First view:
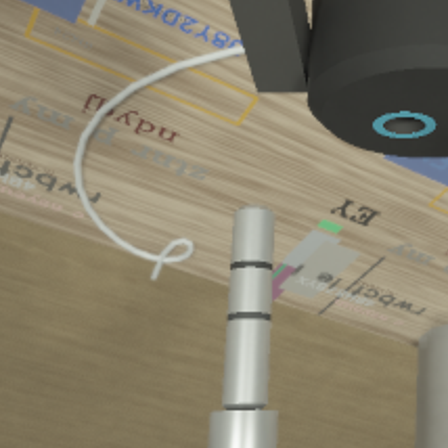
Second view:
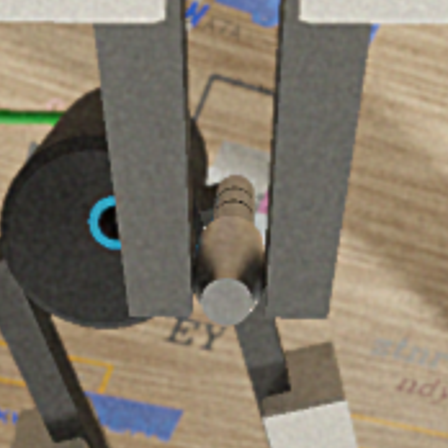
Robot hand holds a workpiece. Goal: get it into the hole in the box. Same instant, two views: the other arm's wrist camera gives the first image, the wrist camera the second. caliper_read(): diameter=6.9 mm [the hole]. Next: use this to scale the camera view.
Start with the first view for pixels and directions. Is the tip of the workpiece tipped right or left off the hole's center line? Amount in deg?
Left, 1.3°
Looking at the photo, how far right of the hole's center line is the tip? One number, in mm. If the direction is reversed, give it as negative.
-22.8
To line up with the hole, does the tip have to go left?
No
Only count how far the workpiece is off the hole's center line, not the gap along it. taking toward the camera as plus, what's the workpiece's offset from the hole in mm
-6.8 mm
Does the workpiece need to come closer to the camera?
Yes.
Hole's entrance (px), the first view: (404, 125)
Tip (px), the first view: (254, 208)
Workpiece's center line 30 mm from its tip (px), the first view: (244, 411)
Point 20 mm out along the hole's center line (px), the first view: (404, 249)
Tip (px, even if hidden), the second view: (235, 191)
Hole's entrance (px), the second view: (116, 223)
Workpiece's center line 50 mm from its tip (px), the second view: (226, 301)
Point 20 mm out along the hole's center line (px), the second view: (103, 260)
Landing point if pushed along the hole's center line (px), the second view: (235, 172)
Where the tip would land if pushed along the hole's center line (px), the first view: (260, 136)
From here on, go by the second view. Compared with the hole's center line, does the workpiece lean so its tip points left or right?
Right
